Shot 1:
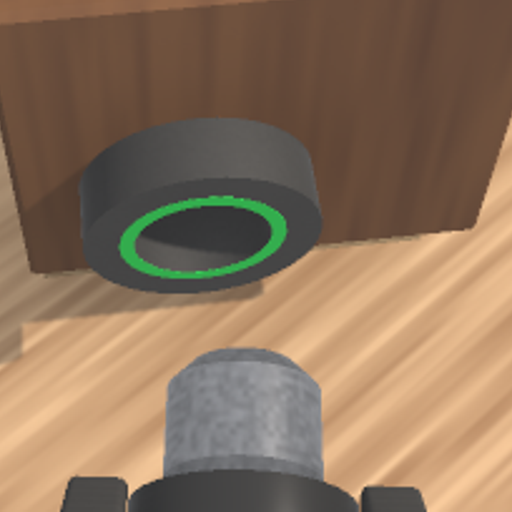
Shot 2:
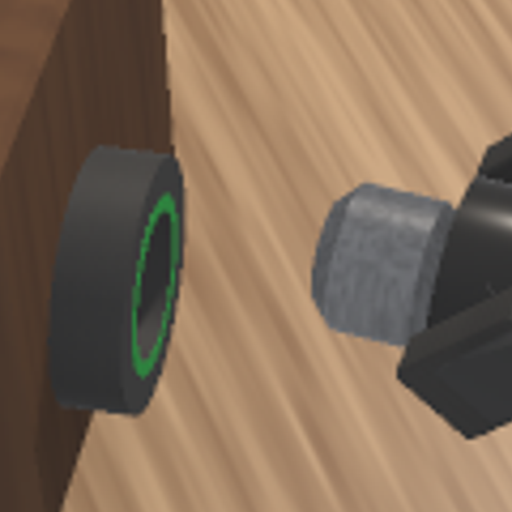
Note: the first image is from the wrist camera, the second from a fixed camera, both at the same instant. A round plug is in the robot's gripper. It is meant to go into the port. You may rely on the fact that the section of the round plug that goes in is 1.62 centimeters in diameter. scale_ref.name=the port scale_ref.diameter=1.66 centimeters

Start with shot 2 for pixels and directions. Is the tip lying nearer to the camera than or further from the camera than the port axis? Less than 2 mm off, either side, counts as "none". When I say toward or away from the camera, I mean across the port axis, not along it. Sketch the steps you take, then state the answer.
Shot 2: tip at (327, 250), port at (155, 285)
Shot 1: tip at (243, 368), port at (203, 239)
Let g be the gap along the axis, d the offset away from shot 2's camera, and s the offset downward in shot 2
s ≈ -6.2 mm
In shot 2 it looks 17.7 mm out along the axis: 0.98 g + 0.2 d = 17.7
In shot 1 it looks 2.6 mm across the axis (right is positive): 0.61 d - 0.79 s = 2.6
Solving: g = 18.8 mm, d = -3.8 mm
Answer: Nearer
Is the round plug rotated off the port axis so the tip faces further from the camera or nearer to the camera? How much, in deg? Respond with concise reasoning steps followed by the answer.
If it were straight, the round plug would be seen about 83° from end-on
It's seen about 77° from end-on
Its tail end leans 83 - 77 = 6° nearer to the camera, so its tip points further from the camera
Answer: Further, 6 degrees
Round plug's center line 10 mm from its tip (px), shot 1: (243, 466)
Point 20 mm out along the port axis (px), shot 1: (224, 406)
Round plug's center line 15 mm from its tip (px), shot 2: (463, 284)
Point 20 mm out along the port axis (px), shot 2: (335, 310)
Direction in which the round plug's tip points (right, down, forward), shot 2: [-0.95, -0.22, 0.23]
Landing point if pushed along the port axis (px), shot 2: (155, 227)
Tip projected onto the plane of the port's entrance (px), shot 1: (221, 209)
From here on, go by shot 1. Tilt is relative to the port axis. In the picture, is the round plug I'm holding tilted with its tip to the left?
No
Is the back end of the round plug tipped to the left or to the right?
left
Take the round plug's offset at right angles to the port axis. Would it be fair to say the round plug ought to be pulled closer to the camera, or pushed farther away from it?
pushed
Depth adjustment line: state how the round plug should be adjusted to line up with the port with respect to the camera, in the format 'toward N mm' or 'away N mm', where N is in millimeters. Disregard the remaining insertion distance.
away 6.8 mm
